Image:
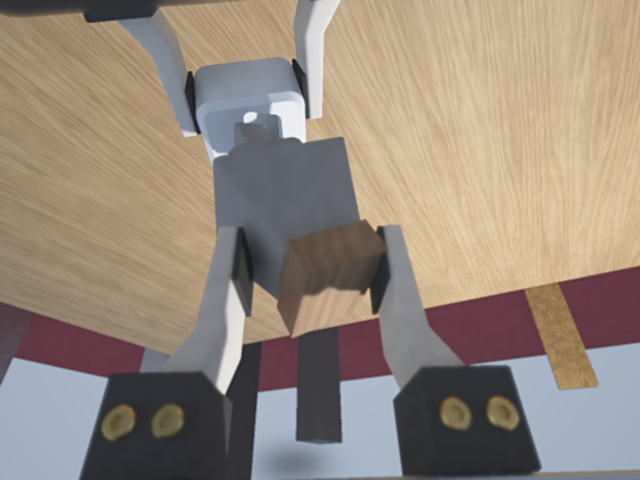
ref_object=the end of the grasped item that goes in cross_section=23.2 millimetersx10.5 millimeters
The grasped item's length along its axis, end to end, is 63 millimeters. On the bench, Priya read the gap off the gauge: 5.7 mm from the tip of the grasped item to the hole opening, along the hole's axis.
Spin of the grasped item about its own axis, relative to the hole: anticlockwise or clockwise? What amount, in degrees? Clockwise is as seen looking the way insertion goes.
clockwise, 11.5°

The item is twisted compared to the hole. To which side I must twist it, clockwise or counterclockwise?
Counterclockwise

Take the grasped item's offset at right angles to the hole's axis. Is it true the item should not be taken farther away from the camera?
No

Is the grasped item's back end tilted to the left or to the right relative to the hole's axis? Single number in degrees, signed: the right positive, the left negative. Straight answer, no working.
14.4

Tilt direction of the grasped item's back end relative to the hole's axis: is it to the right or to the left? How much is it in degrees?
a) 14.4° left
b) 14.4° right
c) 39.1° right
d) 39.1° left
b

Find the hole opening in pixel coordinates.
[266, 141]

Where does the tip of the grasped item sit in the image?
[247, 149]

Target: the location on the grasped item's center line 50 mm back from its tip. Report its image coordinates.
[313, 259]

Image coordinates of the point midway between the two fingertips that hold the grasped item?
[311, 249]

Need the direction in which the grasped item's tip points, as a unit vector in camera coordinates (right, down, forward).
[-0.46, -0.73, 0.51]

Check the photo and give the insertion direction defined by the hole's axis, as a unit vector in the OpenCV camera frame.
[-0.22, -0.80, 0.56]

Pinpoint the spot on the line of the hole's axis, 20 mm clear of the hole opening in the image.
[274, 181]

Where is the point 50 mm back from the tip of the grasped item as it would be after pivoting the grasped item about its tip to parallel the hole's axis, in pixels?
[269, 273]

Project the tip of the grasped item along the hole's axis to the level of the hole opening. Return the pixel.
[246, 138]
